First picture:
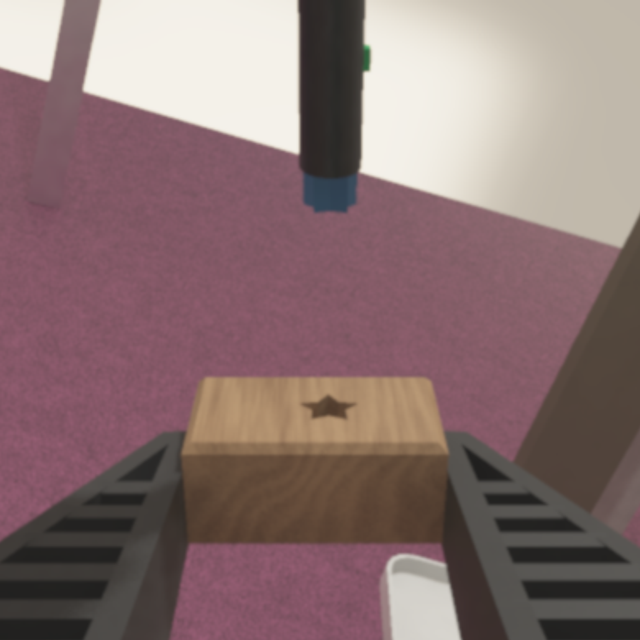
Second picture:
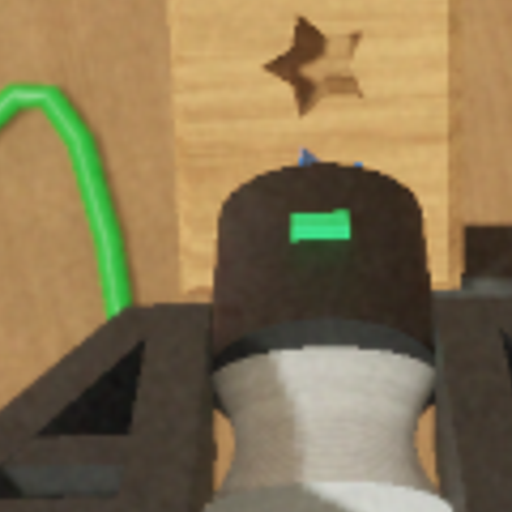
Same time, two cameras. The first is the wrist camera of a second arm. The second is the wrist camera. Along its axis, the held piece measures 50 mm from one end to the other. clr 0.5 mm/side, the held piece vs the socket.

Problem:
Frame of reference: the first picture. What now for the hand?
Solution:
It's lined up and straight, so push it straight in.
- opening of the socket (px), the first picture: (328, 407)
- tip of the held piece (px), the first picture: (330, 207)
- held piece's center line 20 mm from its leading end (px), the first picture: (331, 42)
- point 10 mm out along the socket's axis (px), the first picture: (329, 344)
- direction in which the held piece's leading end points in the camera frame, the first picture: [0.00, 0.86, 0.50]
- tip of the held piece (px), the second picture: (319, 191)
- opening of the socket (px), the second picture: (317, 66)
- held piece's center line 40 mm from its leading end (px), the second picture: (324, 436)
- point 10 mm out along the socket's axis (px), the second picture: (318, 105)
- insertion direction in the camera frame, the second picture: [0.04, -0.42, 0.90]
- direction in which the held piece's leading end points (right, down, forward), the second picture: [0.04, -0.42, 0.90]
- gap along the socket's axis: 29.4 mm
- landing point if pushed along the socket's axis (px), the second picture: (317, 66)
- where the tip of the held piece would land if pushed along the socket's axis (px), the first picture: (328, 407)
